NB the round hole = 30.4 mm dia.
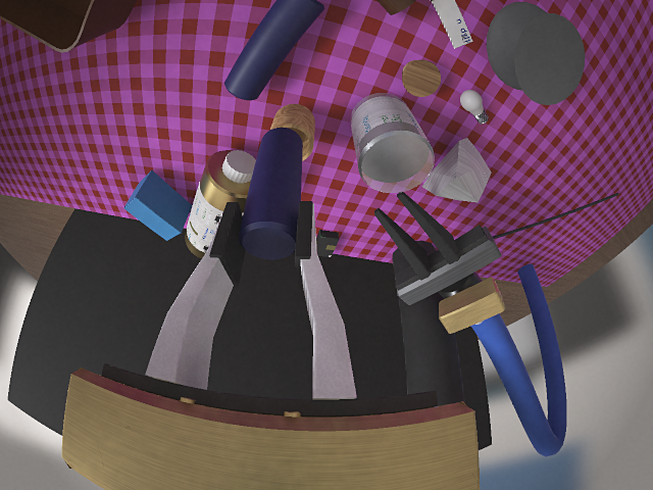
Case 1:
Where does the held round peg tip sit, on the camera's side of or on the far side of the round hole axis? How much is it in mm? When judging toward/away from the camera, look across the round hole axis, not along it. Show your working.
Tip at (282, 144), round hole at (289, 144)
Gap along the axis ≈ 10.9 mm
Pushed straight in, it lands at (283, 136)
Its miss has a component of 6.9 px towards the camera
Scale that way ≈ 1.1 px/mm
Offset = 6.9 / 1.1 = 6.3 mm
=> Camera's side, 6.3 mm

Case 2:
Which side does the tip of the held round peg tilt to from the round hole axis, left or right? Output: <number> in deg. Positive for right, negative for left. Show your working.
Tip at (282, 144)
50 mm back along its center line: (275, 189)
If it were straight, that would be at (271, 190)
The difference has a component of 3.4 px right
At about 1.72 px/mm, that's 3.4 / 1.72 = 2.0 mm
Its rear end leans asin(2.0 / 50) = 2° that way, so its tip points left
=> -2
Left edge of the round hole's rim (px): (270, 141)
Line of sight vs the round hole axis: 33 deg
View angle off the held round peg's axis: 32 deg
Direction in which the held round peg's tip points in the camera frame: [-0.05, -0.81, 0.58]
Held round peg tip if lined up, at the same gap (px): (288, 152)
